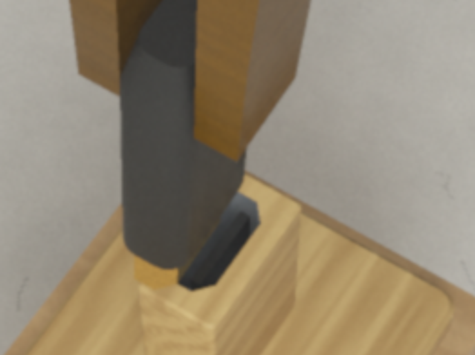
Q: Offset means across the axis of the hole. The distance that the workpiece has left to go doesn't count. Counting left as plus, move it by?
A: -4.5 mm
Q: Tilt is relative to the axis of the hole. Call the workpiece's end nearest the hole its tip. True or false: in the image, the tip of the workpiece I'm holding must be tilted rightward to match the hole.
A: True
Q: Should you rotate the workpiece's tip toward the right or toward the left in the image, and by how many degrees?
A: Toward the right, 3°
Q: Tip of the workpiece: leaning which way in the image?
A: Left
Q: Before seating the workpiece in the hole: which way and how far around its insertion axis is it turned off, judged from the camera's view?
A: counterclockwise 2°
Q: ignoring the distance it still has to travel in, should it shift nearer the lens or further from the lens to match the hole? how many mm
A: further from the lens, 1.5 mm
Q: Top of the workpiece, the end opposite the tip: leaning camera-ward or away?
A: Camera-ward
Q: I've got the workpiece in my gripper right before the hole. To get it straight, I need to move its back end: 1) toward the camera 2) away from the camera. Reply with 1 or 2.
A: 2
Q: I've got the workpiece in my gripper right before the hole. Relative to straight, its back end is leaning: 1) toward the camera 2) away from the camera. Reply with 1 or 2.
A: 1
